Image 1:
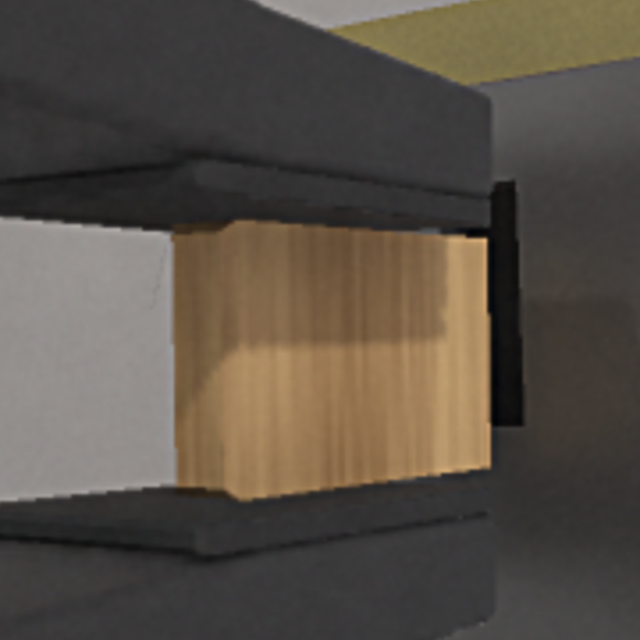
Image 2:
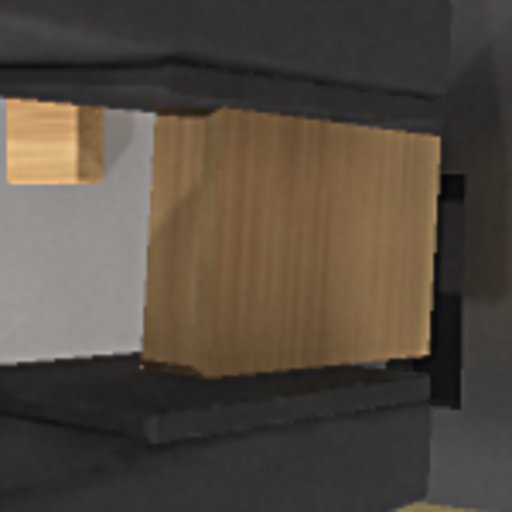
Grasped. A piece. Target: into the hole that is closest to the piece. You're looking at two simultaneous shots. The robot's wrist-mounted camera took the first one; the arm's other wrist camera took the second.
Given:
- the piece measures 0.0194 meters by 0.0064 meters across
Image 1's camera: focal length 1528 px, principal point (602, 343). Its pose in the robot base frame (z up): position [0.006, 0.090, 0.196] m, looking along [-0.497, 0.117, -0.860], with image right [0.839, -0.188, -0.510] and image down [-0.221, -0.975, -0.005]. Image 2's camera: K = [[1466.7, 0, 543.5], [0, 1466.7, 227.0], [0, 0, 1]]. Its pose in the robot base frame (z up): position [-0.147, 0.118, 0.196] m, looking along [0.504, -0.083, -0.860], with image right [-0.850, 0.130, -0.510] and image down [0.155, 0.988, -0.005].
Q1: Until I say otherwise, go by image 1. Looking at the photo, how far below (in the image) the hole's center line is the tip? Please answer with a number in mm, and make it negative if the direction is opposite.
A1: 4.2

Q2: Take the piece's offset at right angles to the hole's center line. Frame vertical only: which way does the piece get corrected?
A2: Toward the top

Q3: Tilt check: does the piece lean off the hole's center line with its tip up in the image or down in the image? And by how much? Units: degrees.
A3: 1° up
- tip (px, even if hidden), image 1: (464, 353)
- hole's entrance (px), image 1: (480, 305)
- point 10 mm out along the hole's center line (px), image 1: (410, 302)
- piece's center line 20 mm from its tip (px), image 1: (301, 357)
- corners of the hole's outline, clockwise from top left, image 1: (437, 189), (516, 179), (525, 426), (446, 428)
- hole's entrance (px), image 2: (424, 289)
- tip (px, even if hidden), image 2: (409, 244)
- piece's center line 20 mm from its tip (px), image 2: (266, 241)
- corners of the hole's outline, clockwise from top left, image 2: (389, 172), (465, 172), (460, 409), (385, 402)
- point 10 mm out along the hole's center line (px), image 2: (357, 292)
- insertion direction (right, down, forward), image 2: [0.51, 0.01, 0.86]
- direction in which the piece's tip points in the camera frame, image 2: [0.48, 0.02, 0.88]
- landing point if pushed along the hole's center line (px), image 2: (426, 243)
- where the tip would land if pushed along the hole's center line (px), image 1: (481, 353)

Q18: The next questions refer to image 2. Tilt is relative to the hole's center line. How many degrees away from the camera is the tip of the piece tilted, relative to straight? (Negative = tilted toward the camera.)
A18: 2°
